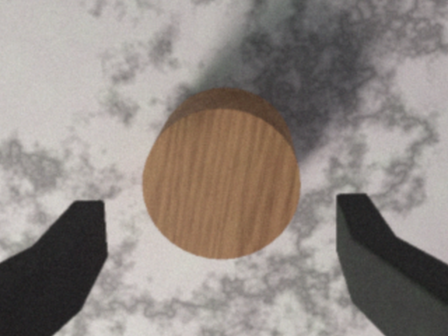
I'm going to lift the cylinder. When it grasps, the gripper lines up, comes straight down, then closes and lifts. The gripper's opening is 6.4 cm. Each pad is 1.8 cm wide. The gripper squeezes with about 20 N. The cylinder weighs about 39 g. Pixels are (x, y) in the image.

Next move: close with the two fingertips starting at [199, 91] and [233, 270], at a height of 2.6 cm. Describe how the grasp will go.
It's held firmly, and lifts cleanly.
